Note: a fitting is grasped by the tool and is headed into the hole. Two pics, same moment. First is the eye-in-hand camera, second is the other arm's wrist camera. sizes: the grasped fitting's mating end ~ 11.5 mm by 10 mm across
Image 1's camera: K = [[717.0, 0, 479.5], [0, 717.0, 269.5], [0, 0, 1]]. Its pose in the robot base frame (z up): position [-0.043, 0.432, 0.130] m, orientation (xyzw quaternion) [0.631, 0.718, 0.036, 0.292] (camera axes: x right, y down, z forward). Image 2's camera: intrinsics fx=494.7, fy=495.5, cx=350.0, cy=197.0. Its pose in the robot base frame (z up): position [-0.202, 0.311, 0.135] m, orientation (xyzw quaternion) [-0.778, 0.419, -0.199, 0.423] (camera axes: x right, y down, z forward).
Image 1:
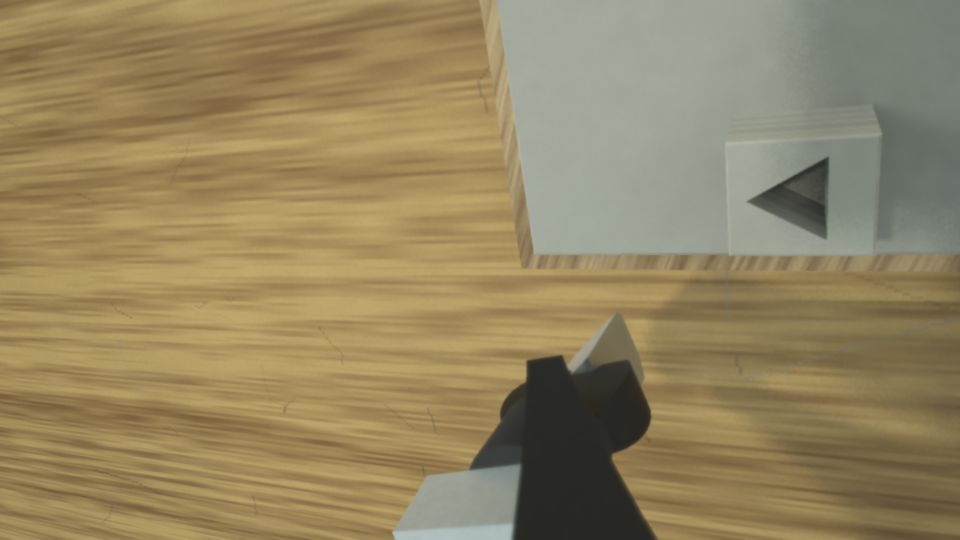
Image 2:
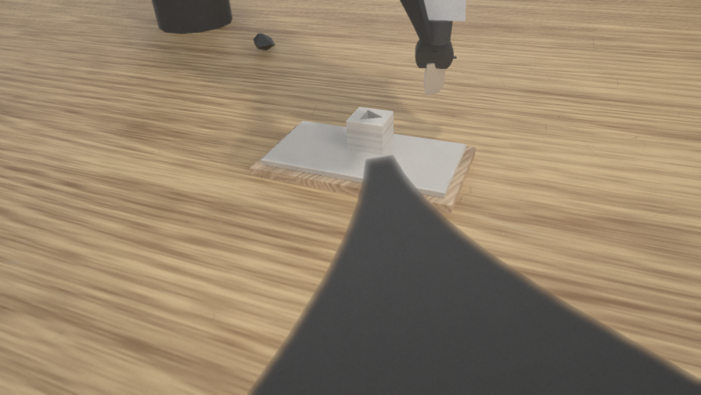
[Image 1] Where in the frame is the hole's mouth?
(799, 200)
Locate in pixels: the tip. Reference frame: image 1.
(618, 337)
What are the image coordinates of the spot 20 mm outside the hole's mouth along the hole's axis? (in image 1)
(799, 257)
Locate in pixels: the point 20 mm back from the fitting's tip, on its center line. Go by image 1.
(576, 407)
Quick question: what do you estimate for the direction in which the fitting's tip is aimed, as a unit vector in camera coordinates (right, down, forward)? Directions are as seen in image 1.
[0.43, -0.40, 0.81]
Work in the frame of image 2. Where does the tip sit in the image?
(429, 92)
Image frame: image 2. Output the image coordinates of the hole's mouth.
(370, 115)
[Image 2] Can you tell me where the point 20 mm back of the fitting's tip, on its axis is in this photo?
(433, 55)
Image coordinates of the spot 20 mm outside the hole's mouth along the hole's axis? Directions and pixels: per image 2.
(369, 78)
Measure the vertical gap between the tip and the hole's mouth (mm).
7.6
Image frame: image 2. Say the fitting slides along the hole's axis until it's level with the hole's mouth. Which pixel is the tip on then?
(429, 106)
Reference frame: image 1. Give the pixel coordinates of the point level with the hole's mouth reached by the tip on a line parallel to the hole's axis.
(627, 314)
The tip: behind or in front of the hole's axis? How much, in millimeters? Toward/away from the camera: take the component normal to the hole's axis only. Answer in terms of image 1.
25.5 mm behind
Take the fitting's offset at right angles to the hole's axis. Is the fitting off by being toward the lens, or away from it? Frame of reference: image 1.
Away from the lens, 25.5 mm.
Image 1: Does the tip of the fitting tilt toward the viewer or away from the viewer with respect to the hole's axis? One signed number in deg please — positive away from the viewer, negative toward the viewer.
0
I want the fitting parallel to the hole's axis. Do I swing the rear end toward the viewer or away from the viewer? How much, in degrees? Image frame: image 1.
0°
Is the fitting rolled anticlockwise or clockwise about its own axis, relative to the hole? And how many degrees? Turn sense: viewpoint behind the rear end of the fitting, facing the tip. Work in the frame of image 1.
18° anticlockwise
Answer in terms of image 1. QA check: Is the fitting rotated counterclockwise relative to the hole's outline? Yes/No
Yes
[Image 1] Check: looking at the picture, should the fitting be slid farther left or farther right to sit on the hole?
Farther right
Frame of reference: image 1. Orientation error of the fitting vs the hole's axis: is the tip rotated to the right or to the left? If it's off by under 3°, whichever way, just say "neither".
right
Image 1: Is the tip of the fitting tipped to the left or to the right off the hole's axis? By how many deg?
4° right
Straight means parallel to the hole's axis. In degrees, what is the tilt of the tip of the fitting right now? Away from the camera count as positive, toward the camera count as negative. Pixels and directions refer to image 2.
+2°
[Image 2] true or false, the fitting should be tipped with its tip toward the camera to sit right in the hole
true
